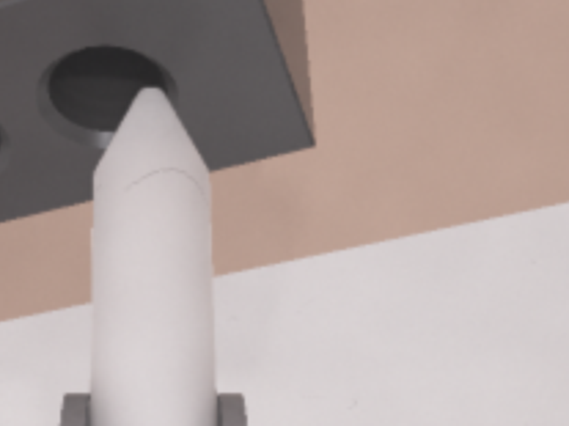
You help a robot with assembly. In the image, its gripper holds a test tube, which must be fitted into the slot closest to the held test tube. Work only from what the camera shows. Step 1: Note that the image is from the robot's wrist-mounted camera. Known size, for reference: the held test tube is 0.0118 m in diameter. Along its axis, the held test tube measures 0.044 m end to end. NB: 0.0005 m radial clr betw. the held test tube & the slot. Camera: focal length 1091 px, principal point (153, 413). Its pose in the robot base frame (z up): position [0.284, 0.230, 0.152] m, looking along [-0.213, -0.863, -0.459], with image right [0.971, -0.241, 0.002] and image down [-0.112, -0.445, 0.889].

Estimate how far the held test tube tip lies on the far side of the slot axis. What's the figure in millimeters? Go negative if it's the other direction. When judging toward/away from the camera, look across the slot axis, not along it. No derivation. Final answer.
-0.8

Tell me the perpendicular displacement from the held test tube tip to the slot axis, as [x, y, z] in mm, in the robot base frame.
[-4.7, 0.5, 0.0]

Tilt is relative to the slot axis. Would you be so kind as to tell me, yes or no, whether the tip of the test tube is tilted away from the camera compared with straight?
No

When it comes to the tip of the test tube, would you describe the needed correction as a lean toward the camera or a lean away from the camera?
Away

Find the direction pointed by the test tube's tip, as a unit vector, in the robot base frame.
[0.01, 0.06, -1.00]

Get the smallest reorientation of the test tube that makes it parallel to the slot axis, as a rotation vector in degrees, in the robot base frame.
[-4, 1, 0]

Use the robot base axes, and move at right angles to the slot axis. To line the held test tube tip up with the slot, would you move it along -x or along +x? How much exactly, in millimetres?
-x, 4.7 mm
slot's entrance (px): (107, 99)
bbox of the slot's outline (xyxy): [47, 55, 167, 140]
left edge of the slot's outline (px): (47, 98)
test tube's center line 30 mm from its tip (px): (152, 349)
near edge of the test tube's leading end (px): (151, 87)
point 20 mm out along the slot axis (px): (103, 254)
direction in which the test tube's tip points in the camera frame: [-0.01, -0.92, 0.40]
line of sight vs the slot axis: 47°

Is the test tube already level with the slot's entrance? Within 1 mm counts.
yes
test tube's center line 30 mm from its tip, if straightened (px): (151, 340)
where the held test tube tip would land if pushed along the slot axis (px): (151, 95)
